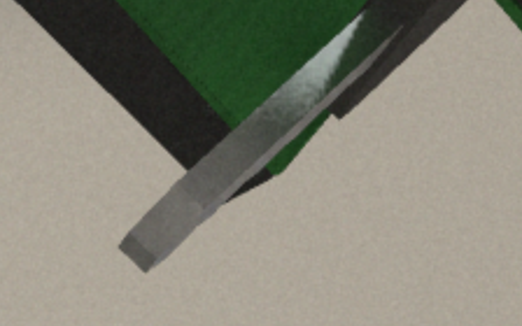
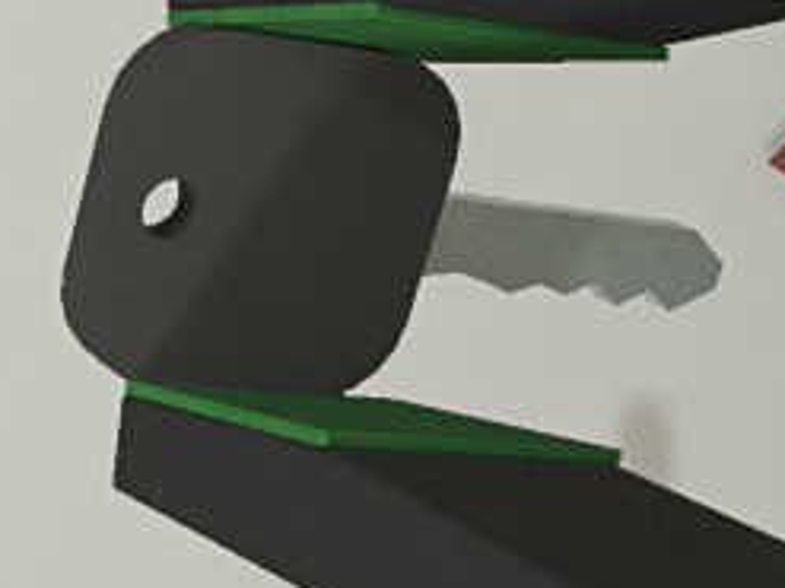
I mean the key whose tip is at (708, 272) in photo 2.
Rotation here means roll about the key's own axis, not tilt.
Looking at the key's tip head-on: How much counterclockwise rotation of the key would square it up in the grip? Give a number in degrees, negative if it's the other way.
-14

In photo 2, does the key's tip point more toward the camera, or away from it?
Away

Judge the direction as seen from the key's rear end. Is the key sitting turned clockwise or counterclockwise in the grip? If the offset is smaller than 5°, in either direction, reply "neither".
Clockwise

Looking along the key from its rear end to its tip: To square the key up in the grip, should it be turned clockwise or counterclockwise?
Counterclockwise
